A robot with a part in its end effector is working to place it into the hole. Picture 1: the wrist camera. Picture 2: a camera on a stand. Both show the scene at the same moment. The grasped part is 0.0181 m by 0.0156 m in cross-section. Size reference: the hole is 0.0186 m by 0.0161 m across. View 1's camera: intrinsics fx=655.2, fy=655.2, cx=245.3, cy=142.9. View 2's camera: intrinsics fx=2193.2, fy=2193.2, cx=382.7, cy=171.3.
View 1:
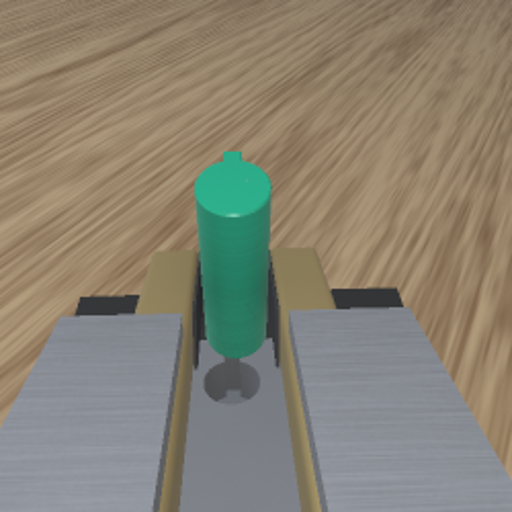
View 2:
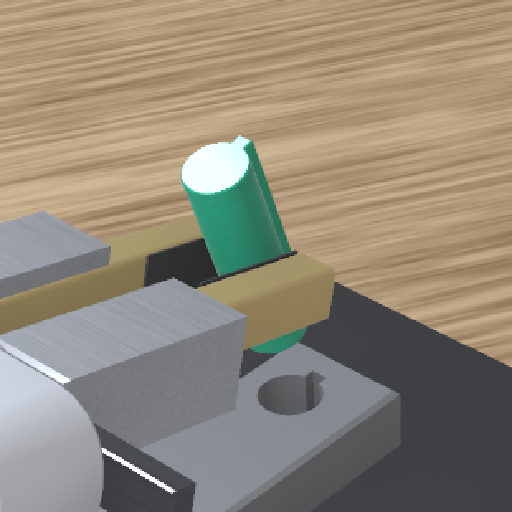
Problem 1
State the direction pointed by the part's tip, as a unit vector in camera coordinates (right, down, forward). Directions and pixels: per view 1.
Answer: [0.00, 0.73, 0.68]
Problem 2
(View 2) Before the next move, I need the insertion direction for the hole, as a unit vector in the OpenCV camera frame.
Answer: [0.02, 0.85, 0.52]
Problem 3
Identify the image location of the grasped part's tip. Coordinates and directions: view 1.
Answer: [236, 331]
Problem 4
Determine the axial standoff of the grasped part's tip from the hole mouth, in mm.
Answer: 23.4 mm
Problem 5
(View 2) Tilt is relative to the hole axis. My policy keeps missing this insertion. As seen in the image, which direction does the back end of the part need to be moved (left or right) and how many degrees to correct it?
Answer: Right, 12 degrees
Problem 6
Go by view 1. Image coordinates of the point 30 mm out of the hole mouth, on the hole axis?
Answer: [228, 296]
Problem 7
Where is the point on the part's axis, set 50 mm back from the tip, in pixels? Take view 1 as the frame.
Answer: [233, 201]
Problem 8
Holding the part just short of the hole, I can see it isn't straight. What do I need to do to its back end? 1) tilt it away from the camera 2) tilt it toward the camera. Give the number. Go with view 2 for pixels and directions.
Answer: 1
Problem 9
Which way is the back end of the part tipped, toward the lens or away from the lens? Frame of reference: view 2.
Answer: Toward the lens
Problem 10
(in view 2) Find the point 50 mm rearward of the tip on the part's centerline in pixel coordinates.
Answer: [220, 181]
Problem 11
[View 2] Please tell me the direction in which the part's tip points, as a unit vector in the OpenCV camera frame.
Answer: [0.20, 0.69, 0.70]
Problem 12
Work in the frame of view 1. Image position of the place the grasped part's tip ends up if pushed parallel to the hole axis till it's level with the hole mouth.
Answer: [238, 397]
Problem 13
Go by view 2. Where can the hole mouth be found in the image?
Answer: [290, 394]
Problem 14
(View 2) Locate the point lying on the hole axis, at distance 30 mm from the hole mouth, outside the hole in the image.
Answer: [285, 291]
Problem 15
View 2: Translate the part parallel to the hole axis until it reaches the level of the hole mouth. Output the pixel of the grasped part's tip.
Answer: [279, 408]
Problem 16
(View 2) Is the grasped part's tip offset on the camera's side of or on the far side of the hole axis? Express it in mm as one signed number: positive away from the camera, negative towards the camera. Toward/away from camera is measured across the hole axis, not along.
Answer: -5.4
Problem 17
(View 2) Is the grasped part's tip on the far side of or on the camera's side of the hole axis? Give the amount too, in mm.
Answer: Camera's side, 5.4 mm
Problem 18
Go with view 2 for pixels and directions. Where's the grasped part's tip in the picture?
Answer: [275, 328]
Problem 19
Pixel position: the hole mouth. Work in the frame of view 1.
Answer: [231, 381]
